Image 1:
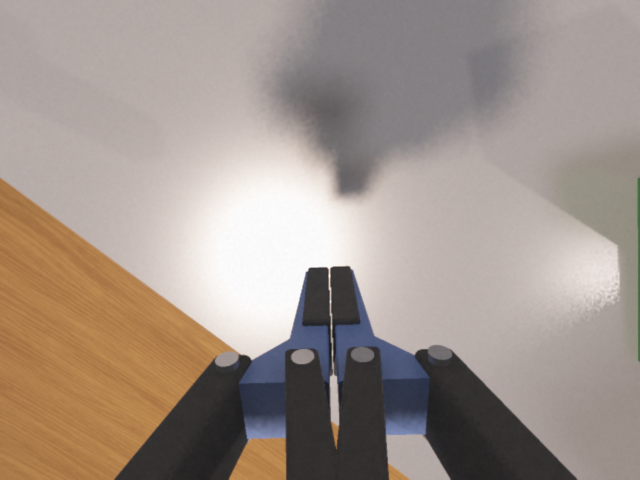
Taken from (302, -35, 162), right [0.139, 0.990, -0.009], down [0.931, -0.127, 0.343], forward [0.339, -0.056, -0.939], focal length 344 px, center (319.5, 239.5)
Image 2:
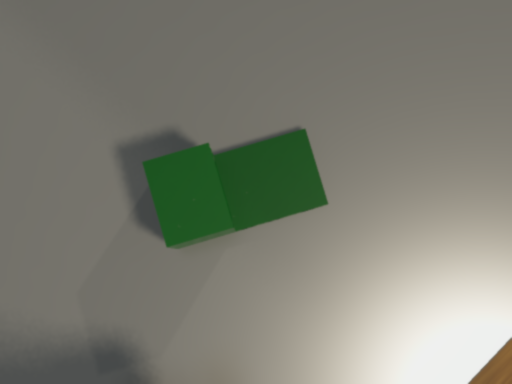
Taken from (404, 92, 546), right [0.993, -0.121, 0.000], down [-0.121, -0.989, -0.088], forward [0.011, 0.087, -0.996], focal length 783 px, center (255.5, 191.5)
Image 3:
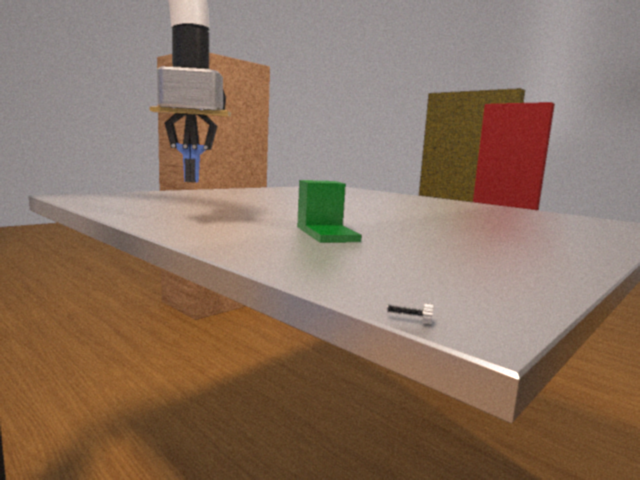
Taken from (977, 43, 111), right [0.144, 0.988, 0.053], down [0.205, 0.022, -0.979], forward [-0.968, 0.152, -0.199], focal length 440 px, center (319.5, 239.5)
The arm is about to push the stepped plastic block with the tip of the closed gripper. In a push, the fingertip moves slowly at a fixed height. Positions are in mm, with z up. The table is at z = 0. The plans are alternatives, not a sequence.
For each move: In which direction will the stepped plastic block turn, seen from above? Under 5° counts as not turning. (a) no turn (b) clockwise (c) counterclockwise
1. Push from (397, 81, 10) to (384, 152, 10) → c
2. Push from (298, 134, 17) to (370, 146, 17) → b
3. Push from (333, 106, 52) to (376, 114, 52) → c
